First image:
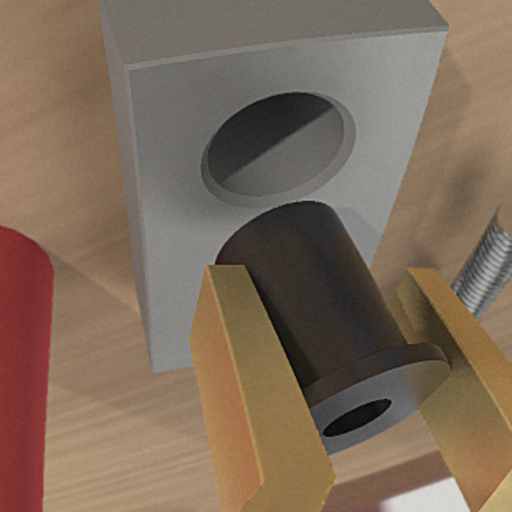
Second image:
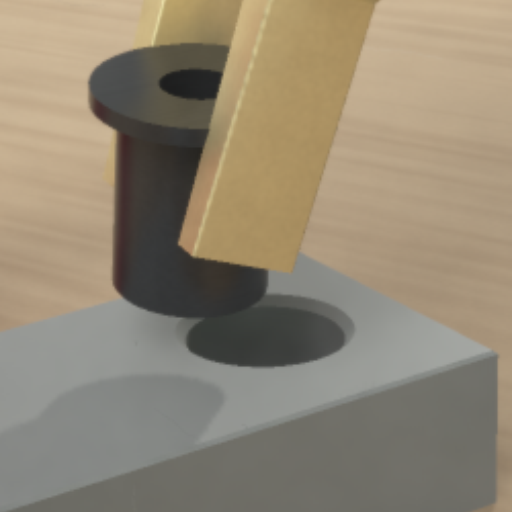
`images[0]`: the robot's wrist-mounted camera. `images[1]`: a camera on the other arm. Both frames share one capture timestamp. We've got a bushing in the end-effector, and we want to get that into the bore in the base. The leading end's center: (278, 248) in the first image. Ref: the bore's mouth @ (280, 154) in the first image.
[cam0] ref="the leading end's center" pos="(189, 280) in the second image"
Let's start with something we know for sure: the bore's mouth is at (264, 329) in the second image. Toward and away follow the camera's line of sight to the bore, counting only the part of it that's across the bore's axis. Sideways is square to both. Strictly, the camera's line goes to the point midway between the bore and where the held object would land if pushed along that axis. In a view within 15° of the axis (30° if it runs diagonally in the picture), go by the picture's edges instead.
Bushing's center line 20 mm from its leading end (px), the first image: (346, 393)
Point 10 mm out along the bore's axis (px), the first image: (307, 220)
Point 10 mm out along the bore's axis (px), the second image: (262, 245)
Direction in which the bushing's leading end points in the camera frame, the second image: [0.00, 0.90, 0.44]
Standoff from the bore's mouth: 7.4 mm
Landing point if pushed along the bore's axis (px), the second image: (192, 342)
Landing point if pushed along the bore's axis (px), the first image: (260, 201)
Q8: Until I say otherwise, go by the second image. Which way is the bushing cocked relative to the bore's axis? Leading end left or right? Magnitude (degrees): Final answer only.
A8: Left, 4 degrees
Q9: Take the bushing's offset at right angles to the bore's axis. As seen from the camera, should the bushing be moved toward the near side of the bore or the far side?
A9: far
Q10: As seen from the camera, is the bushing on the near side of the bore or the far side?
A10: near
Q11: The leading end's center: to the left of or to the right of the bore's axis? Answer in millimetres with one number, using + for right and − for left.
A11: -7.9
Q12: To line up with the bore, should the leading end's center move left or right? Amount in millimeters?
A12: Right, 7.9 mm
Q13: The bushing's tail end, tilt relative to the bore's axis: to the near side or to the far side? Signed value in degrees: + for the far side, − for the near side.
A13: -5
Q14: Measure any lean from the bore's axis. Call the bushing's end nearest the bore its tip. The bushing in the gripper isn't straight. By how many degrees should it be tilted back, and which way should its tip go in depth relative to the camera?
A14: 5°, tip toward the camera
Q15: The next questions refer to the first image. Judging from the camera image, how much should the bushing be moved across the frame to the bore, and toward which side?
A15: 4.4 mm toward the right
